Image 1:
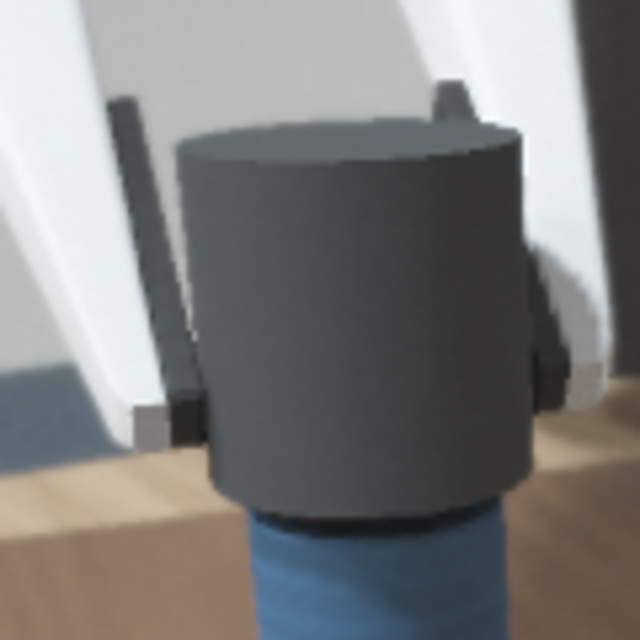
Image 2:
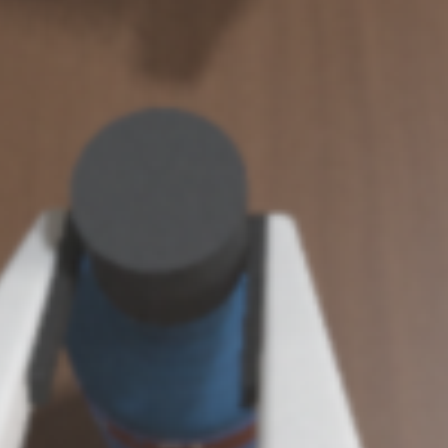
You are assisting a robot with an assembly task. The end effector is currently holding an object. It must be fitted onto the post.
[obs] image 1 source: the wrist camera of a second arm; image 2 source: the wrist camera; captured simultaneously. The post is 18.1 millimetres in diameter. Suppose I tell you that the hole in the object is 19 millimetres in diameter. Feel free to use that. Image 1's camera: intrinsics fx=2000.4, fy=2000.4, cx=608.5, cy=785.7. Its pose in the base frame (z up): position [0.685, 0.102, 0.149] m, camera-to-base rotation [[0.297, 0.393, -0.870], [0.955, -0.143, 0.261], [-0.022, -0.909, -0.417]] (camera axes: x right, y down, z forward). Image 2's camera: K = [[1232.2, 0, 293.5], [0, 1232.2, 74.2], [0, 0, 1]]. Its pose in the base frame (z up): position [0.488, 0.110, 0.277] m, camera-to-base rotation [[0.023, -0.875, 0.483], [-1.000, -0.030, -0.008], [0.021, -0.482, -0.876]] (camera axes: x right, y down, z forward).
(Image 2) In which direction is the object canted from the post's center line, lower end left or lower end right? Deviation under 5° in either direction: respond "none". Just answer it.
none

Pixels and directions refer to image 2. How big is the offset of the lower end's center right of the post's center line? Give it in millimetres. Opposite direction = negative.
0.0

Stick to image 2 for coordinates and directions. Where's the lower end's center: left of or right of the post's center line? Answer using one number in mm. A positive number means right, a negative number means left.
0.0

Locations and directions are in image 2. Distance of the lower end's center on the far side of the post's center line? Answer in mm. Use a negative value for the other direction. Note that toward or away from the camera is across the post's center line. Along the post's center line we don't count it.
0.0

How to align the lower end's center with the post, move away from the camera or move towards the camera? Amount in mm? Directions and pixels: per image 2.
0.0 mm
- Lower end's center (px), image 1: (373, 473)
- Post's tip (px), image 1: (375, 502)
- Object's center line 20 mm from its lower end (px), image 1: (352, 177)
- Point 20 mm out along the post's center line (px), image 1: (354, 209)
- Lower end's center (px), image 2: (170, 249)
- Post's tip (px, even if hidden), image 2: (171, 254)
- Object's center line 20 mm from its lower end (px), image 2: (160, 194)
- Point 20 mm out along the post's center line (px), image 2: (161, 200)
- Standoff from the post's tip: 2.1 mm
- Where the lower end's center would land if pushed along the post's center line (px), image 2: (171, 254)
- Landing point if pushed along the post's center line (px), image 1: (375, 502)

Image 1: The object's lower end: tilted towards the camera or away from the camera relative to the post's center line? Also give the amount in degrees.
0°
